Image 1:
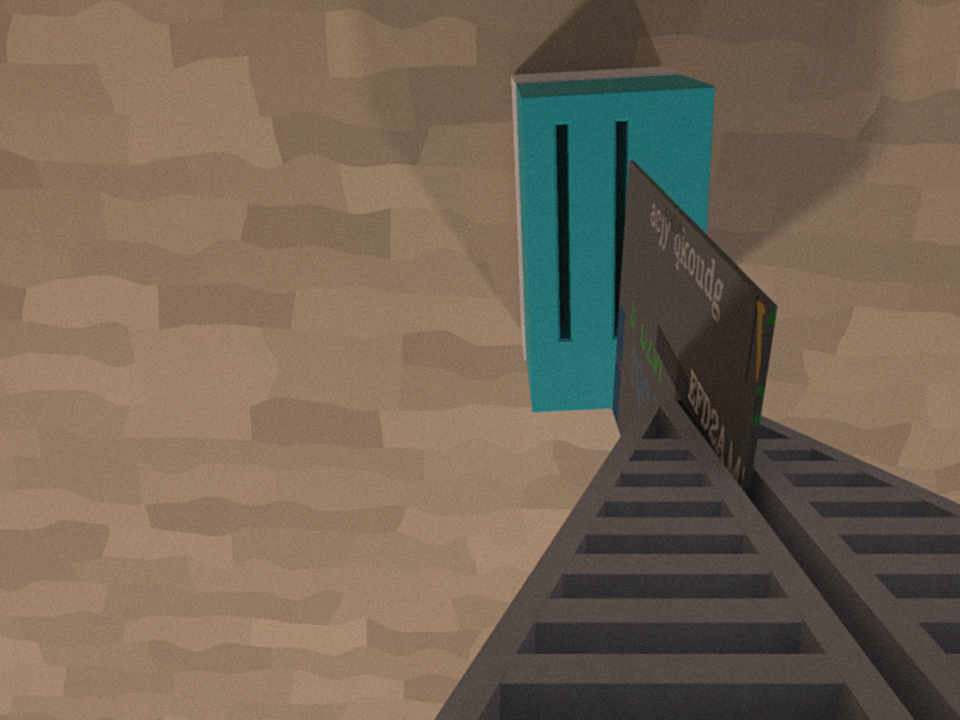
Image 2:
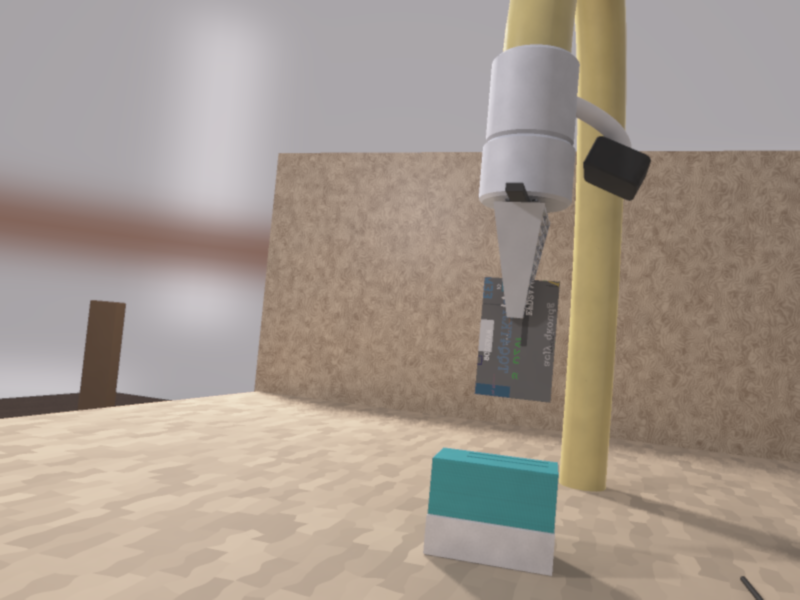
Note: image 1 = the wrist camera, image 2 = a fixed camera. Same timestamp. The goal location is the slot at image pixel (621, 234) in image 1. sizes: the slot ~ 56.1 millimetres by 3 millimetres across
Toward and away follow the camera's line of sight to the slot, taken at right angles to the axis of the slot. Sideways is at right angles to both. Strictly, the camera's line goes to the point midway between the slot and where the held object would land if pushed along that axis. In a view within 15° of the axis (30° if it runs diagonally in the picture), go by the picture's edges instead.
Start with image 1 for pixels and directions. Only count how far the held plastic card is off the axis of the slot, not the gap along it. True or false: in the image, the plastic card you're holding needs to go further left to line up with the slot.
False
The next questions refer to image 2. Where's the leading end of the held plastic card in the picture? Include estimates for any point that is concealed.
[511, 398]
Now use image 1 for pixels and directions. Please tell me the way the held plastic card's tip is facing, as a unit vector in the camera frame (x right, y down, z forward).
[0.00, -0.40, 0.92]
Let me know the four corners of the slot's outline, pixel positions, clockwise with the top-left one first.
[616, 121], [629, 120], [625, 336], [614, 337]
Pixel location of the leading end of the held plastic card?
[622, 292]
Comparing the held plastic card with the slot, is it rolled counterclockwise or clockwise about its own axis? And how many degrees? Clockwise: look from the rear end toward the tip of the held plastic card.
3° clockwise
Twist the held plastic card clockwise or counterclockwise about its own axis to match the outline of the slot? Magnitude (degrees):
3° counterclockwise
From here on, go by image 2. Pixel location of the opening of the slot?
[507, 461]
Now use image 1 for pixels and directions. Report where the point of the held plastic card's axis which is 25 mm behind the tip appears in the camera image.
[643, 336]
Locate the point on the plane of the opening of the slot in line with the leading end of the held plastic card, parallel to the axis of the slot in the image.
[596, 239]
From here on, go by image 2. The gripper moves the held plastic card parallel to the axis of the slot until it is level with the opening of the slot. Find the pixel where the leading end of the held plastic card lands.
[506, 459]
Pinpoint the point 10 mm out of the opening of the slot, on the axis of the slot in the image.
[508, 447]
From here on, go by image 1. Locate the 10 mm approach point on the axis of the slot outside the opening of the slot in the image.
[627, 245]
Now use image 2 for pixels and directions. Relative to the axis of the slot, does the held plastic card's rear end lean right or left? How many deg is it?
0°
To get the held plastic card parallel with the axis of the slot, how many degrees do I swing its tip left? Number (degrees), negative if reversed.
0
